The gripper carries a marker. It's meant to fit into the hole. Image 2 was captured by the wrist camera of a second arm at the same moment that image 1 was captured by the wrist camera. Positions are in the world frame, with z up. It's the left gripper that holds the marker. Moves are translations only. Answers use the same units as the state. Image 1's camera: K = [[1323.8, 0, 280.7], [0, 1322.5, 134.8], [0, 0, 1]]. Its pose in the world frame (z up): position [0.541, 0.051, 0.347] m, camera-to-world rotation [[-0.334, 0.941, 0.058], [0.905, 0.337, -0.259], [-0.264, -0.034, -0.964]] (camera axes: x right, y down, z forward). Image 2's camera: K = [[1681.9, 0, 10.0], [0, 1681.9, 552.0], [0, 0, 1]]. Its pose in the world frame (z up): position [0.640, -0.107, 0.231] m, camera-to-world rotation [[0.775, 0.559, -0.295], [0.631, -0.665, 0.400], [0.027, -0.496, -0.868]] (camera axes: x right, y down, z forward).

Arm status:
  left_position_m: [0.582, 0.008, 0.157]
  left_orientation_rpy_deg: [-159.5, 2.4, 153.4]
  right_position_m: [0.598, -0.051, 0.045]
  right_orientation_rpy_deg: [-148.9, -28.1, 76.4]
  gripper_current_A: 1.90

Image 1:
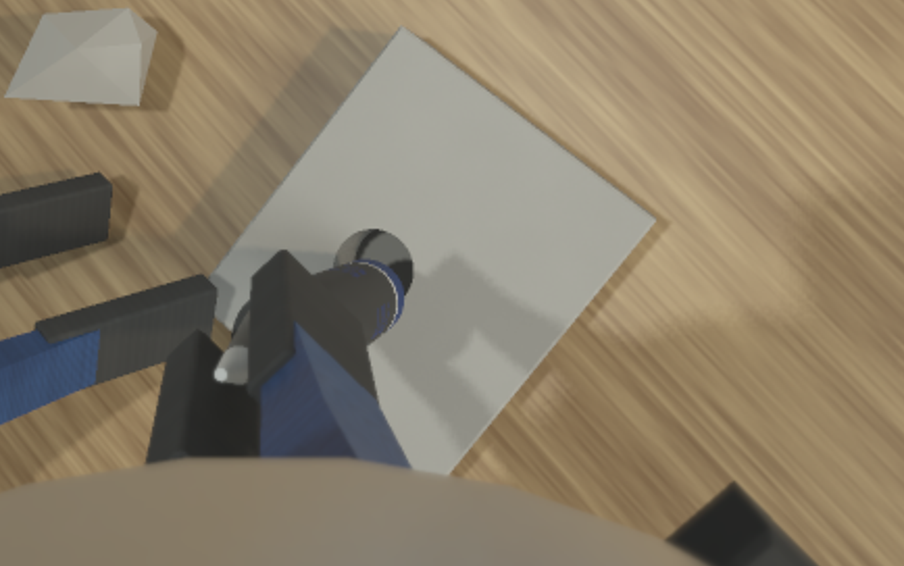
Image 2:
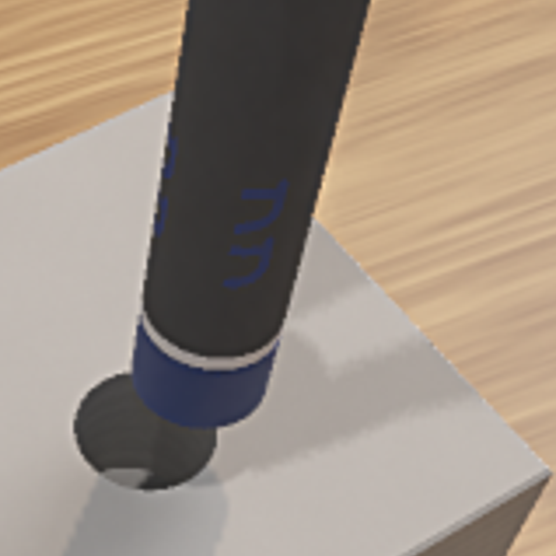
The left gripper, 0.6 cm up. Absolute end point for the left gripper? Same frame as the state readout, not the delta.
[0.582, 0.008, 0.163]
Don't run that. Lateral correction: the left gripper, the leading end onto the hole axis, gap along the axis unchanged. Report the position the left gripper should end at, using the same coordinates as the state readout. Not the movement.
[0.577, 0.005, 0.157]
